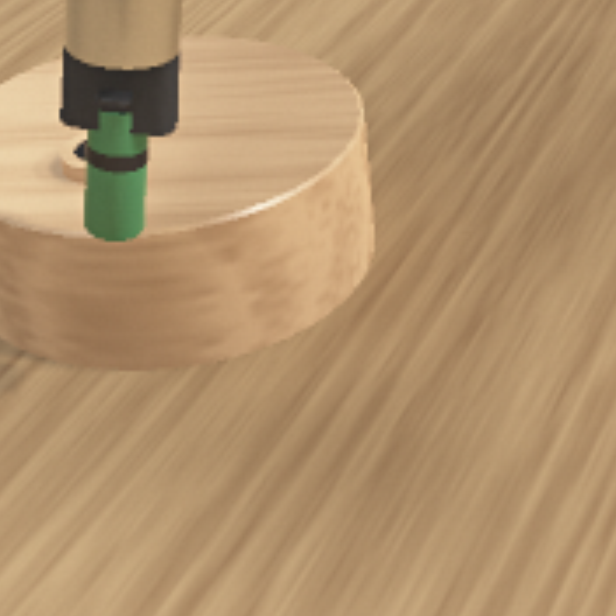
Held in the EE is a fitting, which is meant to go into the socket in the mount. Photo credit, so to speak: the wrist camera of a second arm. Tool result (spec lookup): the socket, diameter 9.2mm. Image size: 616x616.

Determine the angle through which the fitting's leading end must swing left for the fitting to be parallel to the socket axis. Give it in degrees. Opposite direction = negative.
-9.6

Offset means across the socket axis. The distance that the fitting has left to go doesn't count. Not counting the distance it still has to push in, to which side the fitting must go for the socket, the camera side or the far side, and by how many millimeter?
To the far side, 30.3 mm.

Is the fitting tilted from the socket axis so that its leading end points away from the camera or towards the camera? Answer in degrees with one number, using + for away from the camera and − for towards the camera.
0.7

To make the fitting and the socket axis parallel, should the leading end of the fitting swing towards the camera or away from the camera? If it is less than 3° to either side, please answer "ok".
ok

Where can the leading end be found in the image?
[114, 226]

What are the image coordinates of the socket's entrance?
[102, 148]

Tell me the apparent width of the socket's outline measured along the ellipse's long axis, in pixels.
57

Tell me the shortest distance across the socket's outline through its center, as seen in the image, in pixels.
26

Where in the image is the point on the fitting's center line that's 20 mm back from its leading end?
[119, 101]

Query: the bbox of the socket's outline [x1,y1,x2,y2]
[74, 134, 130, 161]

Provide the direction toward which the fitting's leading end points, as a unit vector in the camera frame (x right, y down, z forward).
[-0.03, 0.94, 0.35]

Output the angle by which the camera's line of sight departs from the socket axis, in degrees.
62.9

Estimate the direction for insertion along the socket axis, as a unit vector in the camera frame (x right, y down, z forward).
[0.14, 0.93, 0.34]

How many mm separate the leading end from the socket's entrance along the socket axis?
2.8 mm

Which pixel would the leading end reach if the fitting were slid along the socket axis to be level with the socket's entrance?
[116, 243]

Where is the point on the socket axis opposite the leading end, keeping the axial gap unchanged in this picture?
[99, 132]
